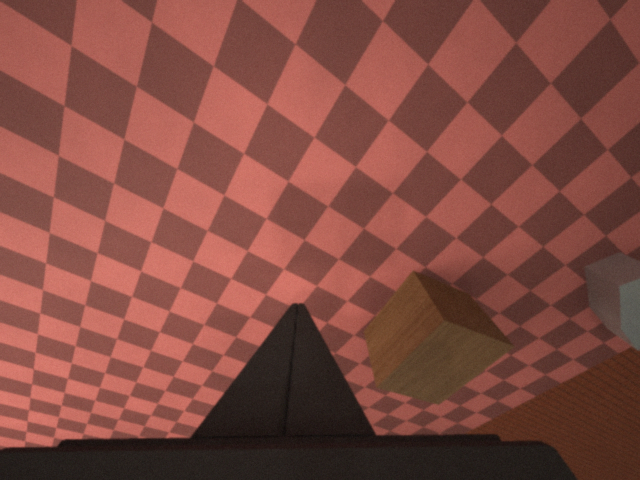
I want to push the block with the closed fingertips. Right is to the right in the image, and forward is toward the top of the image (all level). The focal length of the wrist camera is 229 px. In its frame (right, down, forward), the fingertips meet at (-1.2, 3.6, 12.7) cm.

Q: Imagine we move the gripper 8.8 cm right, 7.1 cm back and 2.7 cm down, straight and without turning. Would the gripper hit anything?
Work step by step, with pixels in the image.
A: Path of the gripper's tip: (298, 305) to (413, 346)
Height above the table: 3.3 cm to 0.6 cm
After 6.0 cm, a finger hits the block at (398, 366).
Answer: Yes

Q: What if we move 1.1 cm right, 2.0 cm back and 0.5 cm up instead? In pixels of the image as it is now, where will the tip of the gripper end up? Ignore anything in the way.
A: (317, 338)

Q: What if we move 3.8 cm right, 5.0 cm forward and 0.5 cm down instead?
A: (374, 217)

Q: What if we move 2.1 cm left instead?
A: (260, 305)

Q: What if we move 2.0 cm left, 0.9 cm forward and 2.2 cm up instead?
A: (248, 327)

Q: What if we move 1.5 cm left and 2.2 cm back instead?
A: (274, 333)

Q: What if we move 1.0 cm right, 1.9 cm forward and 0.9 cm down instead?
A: (315, 267)
